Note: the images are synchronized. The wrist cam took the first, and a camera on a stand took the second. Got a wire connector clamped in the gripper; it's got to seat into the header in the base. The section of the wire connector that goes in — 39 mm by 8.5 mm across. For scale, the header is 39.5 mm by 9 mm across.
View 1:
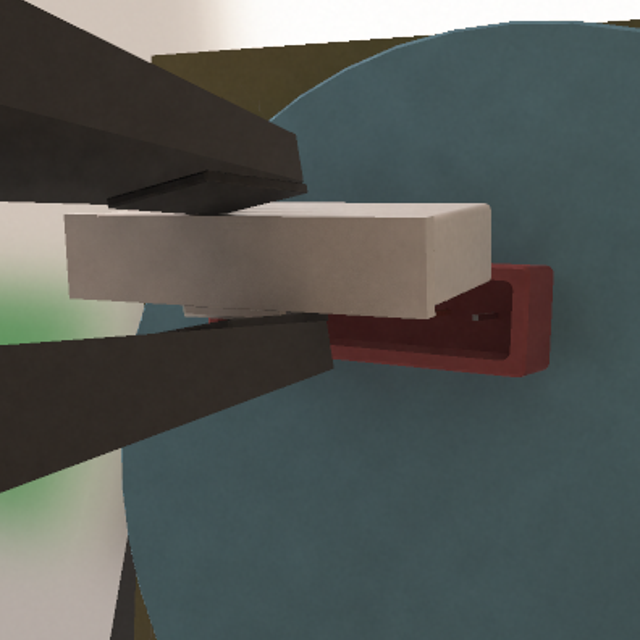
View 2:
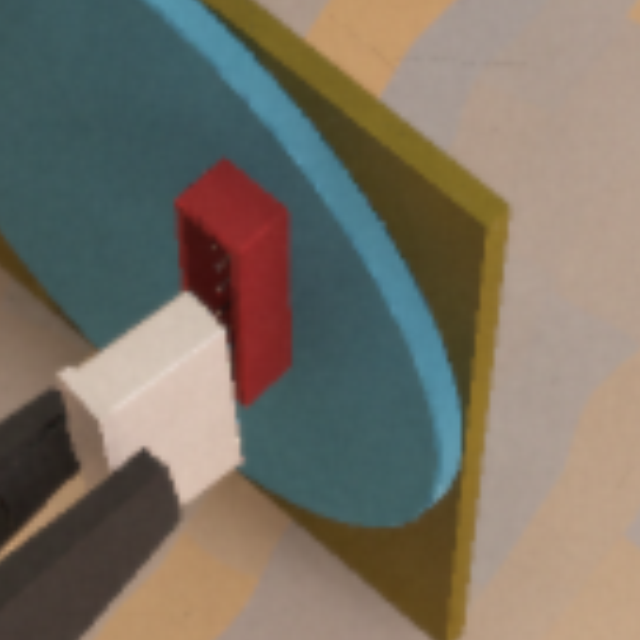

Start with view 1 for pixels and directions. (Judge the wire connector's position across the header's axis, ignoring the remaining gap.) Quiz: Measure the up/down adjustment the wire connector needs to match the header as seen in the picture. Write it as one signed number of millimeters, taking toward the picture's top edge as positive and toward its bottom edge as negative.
-8.4 mm
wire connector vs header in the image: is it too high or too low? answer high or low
high
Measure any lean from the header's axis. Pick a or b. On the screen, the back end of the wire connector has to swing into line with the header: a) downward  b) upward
b
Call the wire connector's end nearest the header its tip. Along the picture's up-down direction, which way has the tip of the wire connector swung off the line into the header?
Upward
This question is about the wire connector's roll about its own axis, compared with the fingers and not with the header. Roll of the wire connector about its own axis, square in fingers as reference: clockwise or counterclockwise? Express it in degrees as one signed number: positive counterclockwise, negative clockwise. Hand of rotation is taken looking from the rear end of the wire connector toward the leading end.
-12
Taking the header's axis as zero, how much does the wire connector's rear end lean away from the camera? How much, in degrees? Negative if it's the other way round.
-2
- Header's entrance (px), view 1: [353, 309]
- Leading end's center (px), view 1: [326, 239]
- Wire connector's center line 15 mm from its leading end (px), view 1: [261, 254]
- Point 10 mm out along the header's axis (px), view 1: [313, 313]
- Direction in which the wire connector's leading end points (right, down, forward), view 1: [0.47, -0.15, 0.87]
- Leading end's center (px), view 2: [216, 378]
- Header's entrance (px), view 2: [210, 308]
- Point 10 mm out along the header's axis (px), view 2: [160, 353]
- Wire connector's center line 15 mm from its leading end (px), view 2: [130, 440]
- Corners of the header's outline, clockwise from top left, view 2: [182, 213], [230, 253], [237, 397], [193, 359]
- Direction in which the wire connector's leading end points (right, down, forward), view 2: [0.78, -0.59, 0.21]
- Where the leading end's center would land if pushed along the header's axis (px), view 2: [253, 345]
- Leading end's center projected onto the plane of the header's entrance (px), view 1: [355, 240]
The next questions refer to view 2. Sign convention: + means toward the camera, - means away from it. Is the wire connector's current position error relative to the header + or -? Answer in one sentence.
The error is +.
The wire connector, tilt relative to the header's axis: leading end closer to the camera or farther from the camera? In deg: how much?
5 deg closer
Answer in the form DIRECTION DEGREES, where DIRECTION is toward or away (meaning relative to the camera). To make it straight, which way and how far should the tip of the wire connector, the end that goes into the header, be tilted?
away 5
